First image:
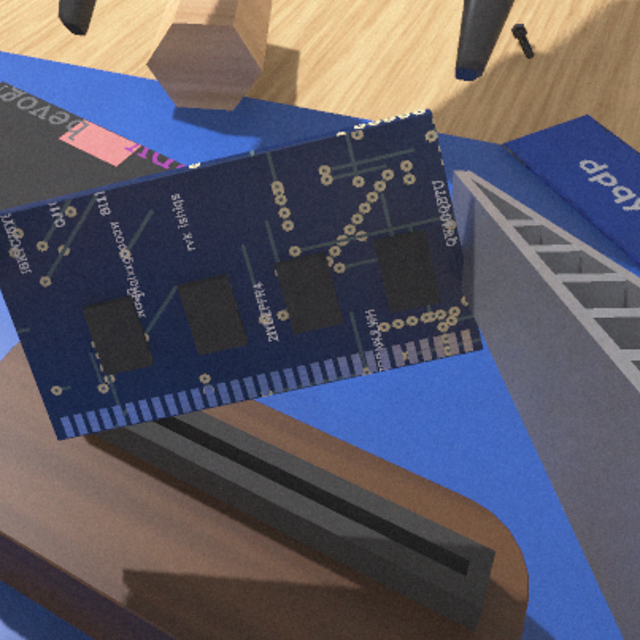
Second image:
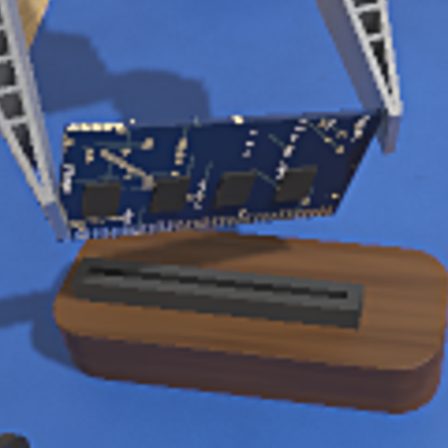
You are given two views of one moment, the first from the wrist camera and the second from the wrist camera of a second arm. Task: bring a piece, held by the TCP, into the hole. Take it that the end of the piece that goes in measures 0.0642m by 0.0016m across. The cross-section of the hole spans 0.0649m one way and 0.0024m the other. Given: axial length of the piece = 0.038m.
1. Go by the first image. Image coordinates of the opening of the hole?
(265, 469)
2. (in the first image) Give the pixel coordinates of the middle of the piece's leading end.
(266, 393)
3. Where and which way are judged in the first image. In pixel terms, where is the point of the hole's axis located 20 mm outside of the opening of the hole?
(267, 390)
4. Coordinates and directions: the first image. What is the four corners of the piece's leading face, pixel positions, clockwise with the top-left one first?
(67, 432), (472, 345), (475, 352), (65, 440)
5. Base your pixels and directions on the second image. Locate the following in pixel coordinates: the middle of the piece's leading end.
(203, 225)
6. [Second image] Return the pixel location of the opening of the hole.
(214, 282)
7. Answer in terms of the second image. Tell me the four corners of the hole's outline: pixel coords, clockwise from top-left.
(91, 266), (346, 291), (344, 299), (88, 273)
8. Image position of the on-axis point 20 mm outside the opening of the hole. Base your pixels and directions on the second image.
(202, 223)
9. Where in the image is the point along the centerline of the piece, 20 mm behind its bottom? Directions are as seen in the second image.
(218, 173)
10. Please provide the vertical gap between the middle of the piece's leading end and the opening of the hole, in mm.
19.3 mm
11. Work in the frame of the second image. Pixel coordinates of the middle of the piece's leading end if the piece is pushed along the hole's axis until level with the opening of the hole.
(215, 282)
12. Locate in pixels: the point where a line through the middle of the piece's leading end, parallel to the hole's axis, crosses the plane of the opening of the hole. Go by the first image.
(264, 468)
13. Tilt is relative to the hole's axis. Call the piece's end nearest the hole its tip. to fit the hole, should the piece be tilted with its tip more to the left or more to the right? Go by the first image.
left
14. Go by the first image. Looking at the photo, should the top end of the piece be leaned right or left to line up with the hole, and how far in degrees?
Right, 16°
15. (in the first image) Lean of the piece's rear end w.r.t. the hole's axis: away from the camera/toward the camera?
Away
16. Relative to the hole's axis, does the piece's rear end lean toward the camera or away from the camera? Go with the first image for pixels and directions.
Away
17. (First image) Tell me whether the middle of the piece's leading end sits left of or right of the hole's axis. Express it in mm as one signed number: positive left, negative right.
+0.2
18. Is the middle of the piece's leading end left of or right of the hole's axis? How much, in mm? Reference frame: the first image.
Left, 0.2 mm
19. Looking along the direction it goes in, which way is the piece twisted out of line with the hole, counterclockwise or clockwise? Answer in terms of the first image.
It's twisted 29° counterclockwise out of line.
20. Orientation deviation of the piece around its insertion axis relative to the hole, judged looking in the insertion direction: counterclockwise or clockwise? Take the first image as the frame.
counterclockwise
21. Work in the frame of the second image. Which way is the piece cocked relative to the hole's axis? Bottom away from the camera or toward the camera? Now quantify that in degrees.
Away, 16°
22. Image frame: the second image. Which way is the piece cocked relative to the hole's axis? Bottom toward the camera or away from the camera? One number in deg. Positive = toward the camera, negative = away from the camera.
-16
